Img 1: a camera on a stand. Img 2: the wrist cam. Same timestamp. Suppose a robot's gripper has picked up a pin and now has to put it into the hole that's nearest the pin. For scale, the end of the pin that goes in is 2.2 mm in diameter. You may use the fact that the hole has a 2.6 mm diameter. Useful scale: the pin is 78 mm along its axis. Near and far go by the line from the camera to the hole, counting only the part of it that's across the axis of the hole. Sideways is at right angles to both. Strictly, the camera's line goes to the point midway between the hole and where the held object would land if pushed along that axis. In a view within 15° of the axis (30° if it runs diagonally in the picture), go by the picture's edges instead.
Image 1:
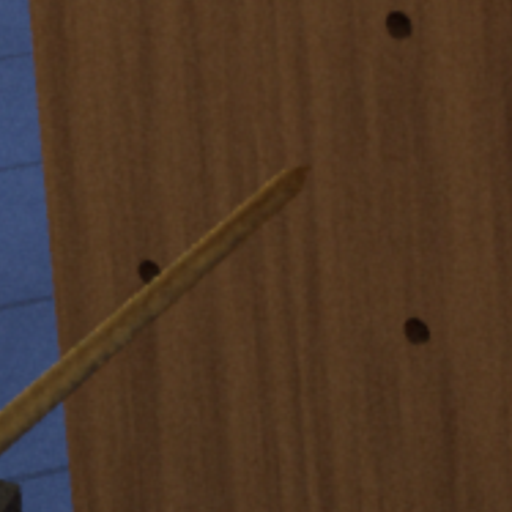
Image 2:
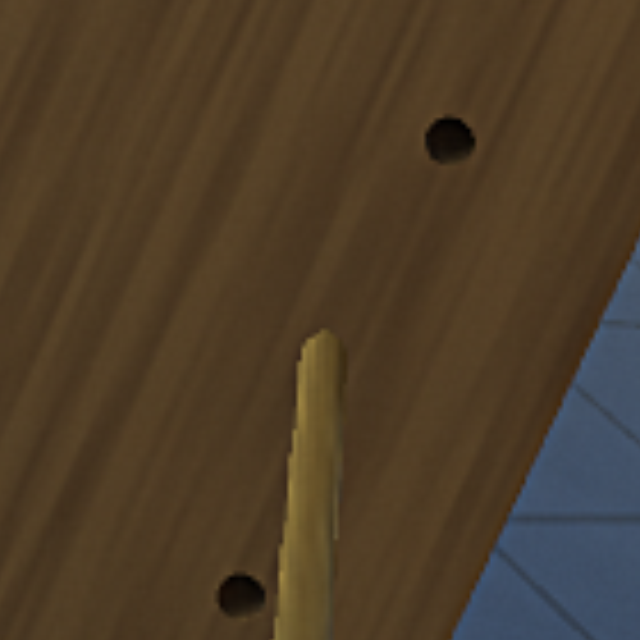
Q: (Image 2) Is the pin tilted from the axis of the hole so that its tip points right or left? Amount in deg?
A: left, 6°
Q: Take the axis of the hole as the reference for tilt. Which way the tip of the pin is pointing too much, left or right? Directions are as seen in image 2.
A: It points too much to the left.
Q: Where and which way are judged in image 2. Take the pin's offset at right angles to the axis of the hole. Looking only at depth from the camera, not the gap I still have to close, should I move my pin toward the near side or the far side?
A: Toward the near side.
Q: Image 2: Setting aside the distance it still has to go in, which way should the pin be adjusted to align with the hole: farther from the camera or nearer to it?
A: Nearer
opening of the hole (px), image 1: (398, 25)
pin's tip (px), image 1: (309, 165)
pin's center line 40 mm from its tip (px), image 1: (32, 405)
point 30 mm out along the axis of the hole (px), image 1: (186, 174)
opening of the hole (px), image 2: (449, 141)
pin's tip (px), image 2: (326, 331)
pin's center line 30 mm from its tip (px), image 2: (305, 602)
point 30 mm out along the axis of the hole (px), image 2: (383, 340)
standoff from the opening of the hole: 11.4 mm
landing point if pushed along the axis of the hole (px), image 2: (355, 256)
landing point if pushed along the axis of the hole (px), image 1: (383, 110)
